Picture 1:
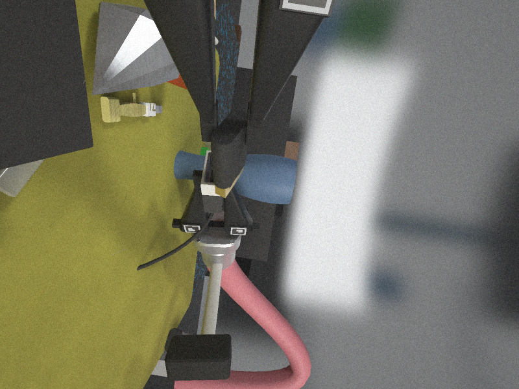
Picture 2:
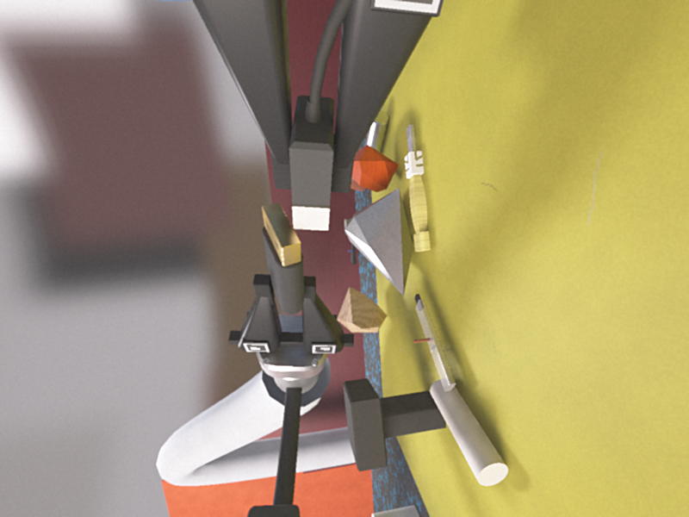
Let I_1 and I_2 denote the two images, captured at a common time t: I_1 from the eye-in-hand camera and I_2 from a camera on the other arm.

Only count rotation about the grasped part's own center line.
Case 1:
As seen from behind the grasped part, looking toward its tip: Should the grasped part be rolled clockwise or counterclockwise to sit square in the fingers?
counterclockwise
